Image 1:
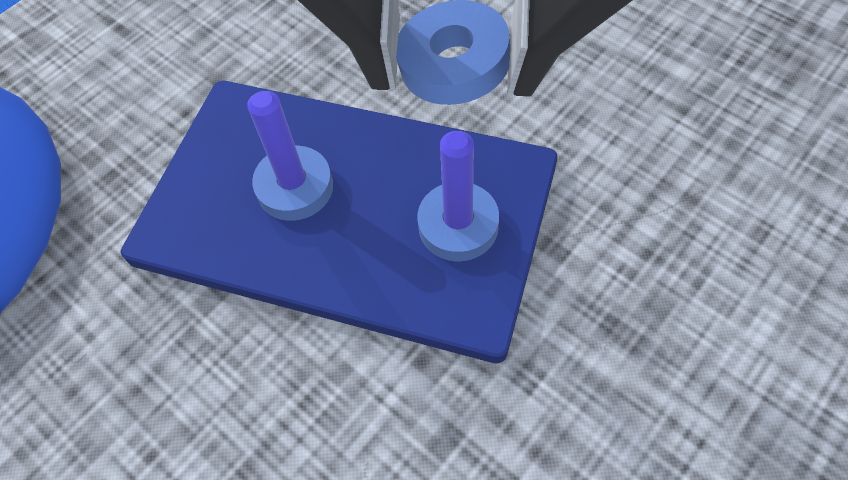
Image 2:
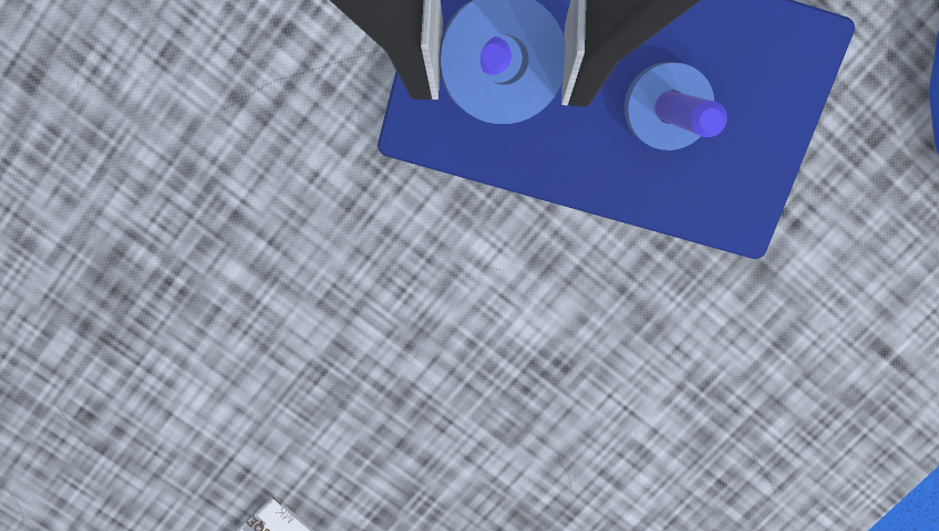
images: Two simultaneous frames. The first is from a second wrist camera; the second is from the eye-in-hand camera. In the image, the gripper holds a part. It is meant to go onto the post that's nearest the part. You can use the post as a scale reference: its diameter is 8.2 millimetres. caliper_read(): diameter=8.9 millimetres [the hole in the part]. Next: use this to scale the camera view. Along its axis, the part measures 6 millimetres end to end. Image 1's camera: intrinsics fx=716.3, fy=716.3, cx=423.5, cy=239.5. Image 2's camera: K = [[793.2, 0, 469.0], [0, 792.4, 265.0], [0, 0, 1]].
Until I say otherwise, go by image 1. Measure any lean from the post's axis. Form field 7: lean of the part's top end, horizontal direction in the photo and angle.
Left, 7°
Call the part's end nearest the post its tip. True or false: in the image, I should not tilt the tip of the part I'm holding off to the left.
False
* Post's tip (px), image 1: (456, 140)
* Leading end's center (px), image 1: (455, 62)
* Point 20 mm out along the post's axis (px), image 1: (455, 84)
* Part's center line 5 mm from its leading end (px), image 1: (452, 44)
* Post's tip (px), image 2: (493, 55)
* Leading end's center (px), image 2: (498, 58)
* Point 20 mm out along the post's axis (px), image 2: (497, 57)
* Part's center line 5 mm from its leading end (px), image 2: (503, 59)
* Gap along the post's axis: 26.7 mm
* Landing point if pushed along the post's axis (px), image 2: (493, 55)
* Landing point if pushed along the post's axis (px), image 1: (456, 140)
